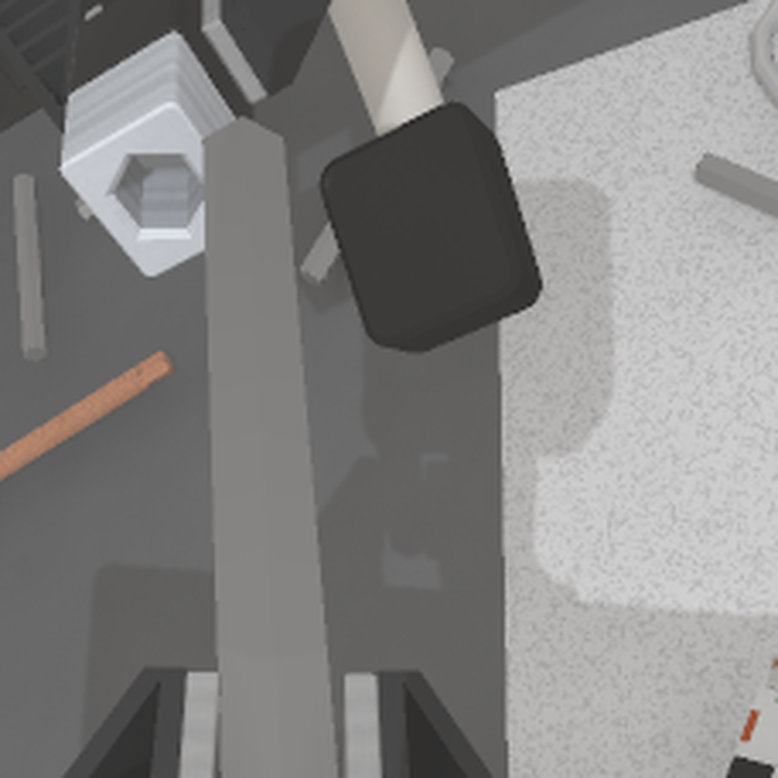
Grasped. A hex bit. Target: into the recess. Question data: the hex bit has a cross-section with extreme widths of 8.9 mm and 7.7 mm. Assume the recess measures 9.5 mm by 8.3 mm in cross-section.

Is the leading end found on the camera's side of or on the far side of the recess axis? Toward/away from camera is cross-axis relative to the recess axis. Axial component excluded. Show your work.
Leading end at (243, 156), recess at (160, 197)
Gap along the axis ≈ 1.2 mm
Pushed straight in, it lands at (242, 148)
Its miss has a component of 53.7 px towards the camera
Scale that way ≈ 9.16 px/mm
Offset = 53.7 / 9.16 = 5.9 mm
Final answer: camera's side
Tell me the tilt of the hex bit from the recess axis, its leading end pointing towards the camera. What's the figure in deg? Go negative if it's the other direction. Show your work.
If it were straight, the hex bit would be seen about 34° from end-on
It's seen about 33° from end-on
Its back end leans 34 - 33 = 1° towards the camera, so its leading end points away from the camera
Final answer: -1
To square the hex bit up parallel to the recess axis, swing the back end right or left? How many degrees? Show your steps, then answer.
Leading end at (243, 156)
50 mm back along its center line: (265, 557)
If it were straight, that would be at (245, 566)
The difference has a component of 20.0 px right
At about 13.15 px/mm, that's 20.0 / 13.15 = 1.5 mm
Its back end leans asin(1.5 / 50) = 2° that way, so its leading end points left
Final answer: left, 2°
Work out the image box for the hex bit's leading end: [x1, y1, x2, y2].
[207, 121, 277, 190]
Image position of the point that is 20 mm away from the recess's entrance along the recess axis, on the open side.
(153, 336)
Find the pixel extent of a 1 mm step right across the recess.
10.1
